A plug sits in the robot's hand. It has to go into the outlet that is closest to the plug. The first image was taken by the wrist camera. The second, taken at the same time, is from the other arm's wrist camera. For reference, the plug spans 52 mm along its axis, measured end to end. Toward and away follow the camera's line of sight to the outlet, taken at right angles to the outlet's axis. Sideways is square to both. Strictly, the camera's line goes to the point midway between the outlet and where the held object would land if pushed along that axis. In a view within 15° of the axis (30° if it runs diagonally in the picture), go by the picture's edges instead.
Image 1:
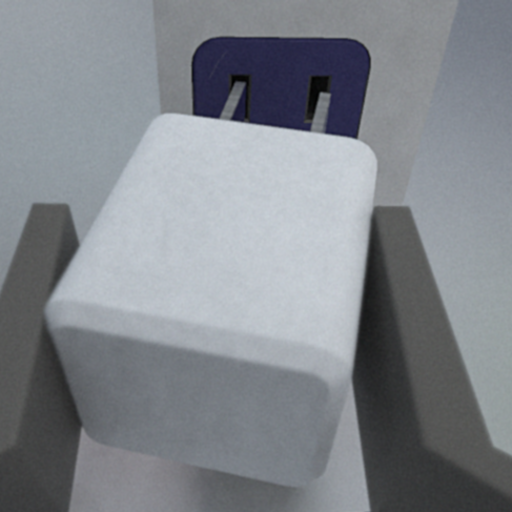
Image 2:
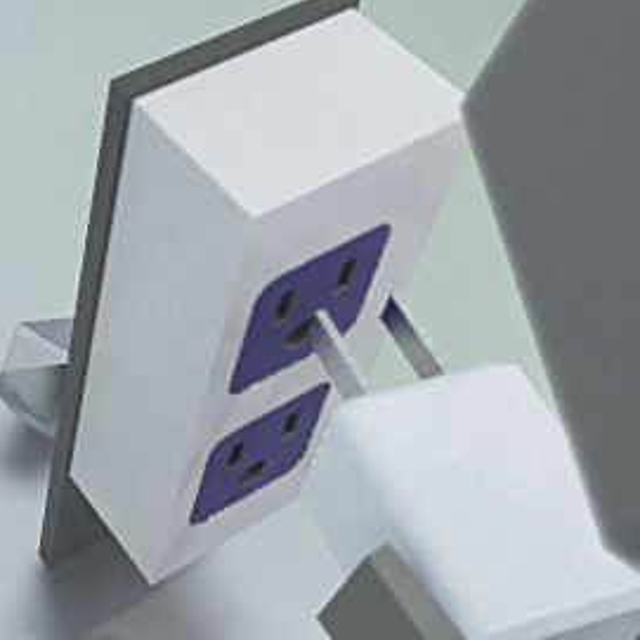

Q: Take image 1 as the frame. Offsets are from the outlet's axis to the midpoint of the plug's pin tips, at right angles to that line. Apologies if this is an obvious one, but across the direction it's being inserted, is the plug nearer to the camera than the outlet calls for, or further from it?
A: nearer
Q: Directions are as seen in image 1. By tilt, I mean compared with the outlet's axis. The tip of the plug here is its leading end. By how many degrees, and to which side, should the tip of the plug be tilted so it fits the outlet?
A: 14° to the left
